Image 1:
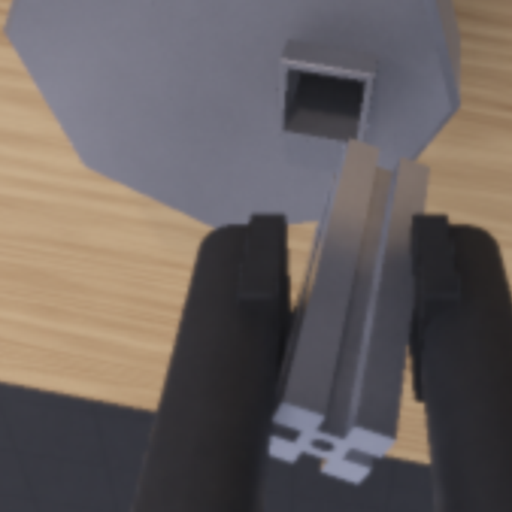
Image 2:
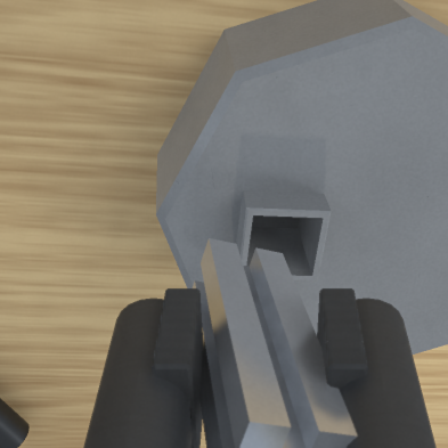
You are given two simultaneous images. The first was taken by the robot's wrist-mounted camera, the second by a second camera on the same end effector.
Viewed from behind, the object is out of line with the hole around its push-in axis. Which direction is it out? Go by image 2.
Clockwise
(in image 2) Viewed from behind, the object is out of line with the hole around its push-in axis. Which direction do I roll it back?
Counterclockwise
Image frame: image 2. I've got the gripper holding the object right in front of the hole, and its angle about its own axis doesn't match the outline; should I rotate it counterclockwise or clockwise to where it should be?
Rotate it 12° counterclockwise.
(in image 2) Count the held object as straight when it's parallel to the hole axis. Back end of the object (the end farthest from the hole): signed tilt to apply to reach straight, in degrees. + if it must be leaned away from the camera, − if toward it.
4°
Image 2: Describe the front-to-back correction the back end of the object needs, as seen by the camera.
Leaning away from the camera
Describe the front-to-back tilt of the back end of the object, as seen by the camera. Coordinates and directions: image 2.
Leaning toward the camera
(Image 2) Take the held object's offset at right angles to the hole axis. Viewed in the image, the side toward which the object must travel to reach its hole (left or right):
Right
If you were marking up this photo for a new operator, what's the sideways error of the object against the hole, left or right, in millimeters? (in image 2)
Left, 11.3 mm
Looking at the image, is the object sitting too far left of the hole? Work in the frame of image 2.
Yes
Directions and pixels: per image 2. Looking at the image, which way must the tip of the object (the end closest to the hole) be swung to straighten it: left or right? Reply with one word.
right
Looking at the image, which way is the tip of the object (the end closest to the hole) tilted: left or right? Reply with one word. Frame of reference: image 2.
left
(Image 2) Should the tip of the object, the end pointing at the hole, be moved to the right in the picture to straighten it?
Yes
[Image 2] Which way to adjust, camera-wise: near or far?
Far.
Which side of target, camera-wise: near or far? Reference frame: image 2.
Near.
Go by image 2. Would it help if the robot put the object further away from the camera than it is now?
Yes
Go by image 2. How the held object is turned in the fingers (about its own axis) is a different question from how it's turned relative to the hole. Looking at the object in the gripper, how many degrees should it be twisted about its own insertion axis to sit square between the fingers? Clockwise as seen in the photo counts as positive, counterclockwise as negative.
-18°
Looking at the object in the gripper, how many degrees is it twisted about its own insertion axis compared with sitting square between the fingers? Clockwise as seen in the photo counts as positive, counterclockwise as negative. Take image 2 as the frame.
18°
